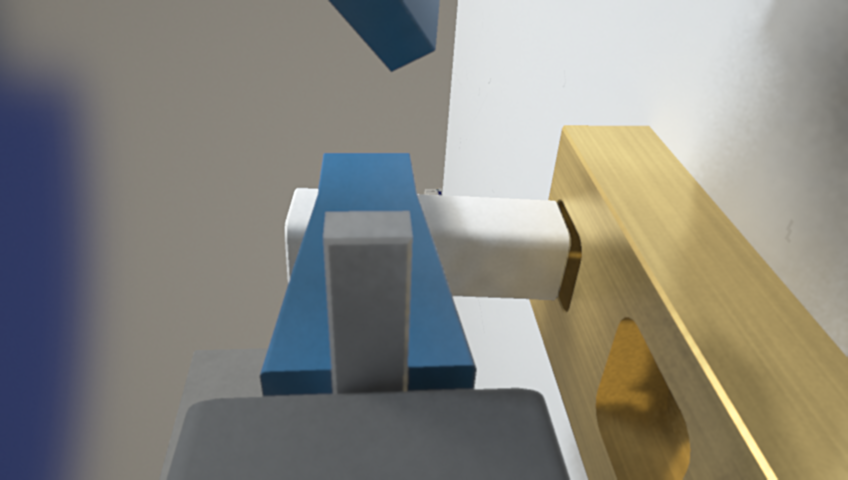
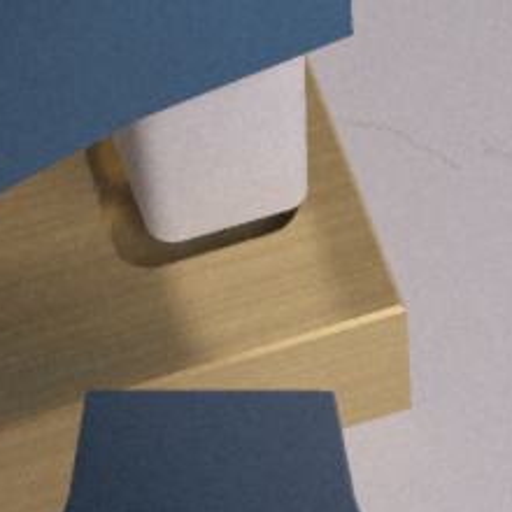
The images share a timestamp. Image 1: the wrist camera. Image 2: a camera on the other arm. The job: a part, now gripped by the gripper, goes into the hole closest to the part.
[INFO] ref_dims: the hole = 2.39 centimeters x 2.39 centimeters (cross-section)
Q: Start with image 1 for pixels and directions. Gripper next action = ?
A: Tilt the part's tail end 3 deg toward the bottom of the picture, pivoting on its tip. Twist it 2 deg clockwise, as seen from its tail end. Shift the part 1.5 mm toward the bottom of the picture and 2.3 mm to the near side. Then guide it straight in.
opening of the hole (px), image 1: [562, 255]
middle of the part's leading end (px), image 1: [555, 250]
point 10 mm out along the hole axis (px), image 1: [525, 256]
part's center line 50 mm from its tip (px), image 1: [369, 241]
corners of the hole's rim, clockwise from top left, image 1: [558, 193], [584, 246], [566, 319], [544, 263]
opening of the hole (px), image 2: [190, 173]
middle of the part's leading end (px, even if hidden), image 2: [209, 161]
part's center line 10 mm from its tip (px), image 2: [203, 109]
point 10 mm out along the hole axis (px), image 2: [178, 121]
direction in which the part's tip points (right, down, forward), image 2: [-0.02, 0.34, 0.94]
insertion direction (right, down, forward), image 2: [0.05, 0.35, 0.93]
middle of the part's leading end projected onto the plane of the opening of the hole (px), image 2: [210, 166]
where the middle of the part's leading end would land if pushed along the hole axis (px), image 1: [559, 250]
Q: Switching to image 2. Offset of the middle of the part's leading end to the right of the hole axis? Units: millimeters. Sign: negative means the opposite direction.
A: 2.7
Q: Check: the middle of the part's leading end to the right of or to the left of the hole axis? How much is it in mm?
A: right, 2.7 mm
